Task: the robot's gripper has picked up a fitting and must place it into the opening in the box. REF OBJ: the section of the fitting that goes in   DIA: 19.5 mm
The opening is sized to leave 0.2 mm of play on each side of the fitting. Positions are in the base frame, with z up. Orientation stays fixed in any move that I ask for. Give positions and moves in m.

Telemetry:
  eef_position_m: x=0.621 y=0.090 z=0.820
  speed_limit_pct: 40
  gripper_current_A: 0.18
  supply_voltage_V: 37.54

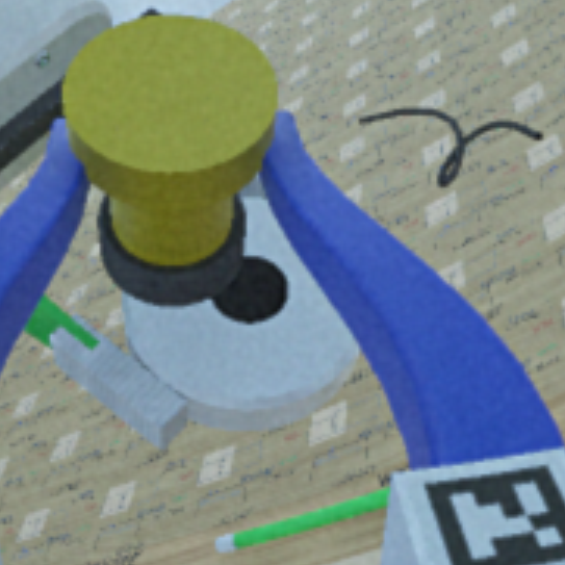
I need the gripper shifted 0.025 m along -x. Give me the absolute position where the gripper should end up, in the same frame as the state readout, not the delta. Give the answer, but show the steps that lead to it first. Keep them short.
Now at x=0.621 y=0.090 z=0.820
Move by x=-0.025 y=0.000 z=0.000
x: 0.621 - 0.025 = 0.596
y: 0.090 + 0.000 = 0.090
z: 0.820 + 0.000 = 0.820
Final answer: x=0.596 y=0.090 z=0.820
